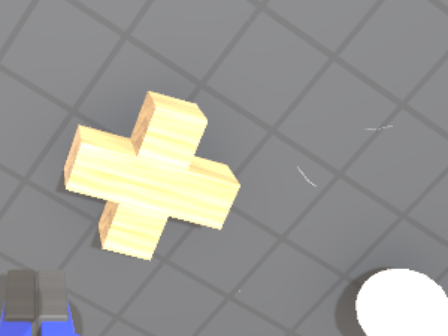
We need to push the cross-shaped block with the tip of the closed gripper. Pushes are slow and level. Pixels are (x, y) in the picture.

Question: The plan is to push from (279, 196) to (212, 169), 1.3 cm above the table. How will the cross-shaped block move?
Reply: It slides, and turns counterclockwise by about 10° (seen from above).

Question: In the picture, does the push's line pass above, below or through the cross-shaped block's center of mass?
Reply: Above it

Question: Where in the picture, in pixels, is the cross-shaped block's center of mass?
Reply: (149, 176)

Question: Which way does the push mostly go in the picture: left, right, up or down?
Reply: left
